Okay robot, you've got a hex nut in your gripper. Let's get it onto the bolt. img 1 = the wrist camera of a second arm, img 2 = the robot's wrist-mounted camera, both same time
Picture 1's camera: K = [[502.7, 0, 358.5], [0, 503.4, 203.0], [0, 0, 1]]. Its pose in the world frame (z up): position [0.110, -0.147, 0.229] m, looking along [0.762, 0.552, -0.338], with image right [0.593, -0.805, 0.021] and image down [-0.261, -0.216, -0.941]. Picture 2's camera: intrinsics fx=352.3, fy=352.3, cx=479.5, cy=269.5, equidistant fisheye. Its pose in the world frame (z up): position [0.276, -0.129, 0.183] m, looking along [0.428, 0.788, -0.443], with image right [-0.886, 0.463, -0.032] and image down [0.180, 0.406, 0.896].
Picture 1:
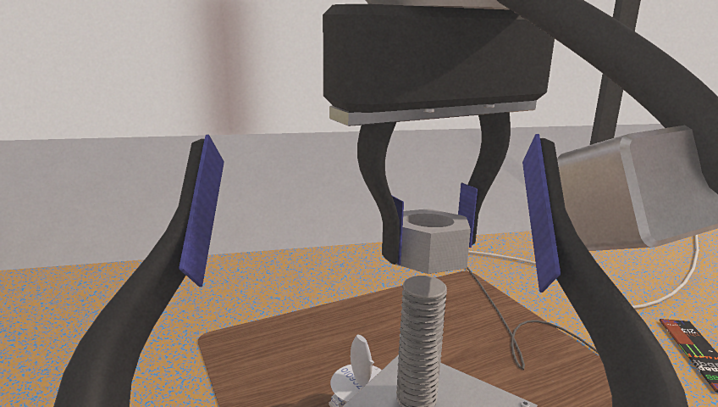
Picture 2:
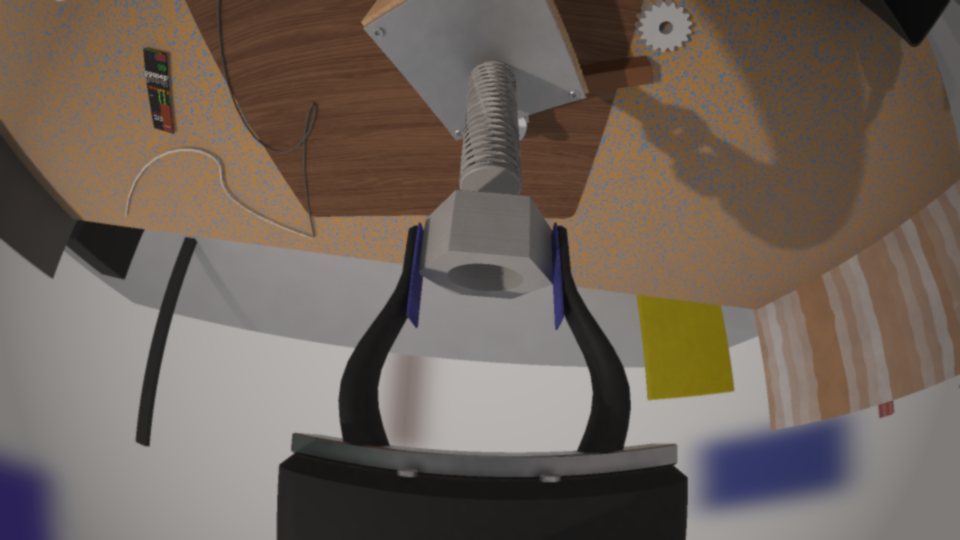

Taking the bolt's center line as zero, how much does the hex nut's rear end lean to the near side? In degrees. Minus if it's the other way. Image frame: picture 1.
-5
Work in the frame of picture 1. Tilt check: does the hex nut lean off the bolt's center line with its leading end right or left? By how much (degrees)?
0°
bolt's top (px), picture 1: x=424, y=285
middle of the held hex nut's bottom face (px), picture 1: x=427, y=257
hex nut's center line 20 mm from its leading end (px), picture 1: x=429, y=220
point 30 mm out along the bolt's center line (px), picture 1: x=428, y=232
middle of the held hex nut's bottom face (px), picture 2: x=489, y=223
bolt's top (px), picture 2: x=490, y=188
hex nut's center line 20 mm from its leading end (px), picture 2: x=485, y=277
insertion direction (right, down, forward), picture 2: [0.03, -0.90, 0.44]
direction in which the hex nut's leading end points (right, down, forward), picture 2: [0.08, -0.92, 0.37]
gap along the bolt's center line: 16.0 mm
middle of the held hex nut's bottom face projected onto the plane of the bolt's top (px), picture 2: x=490, y=188
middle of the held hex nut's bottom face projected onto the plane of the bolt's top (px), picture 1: x=425, y=285
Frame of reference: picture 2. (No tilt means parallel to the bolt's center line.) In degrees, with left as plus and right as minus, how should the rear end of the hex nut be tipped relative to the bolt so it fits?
-3°
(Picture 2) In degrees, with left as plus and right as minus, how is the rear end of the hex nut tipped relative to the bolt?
+3°
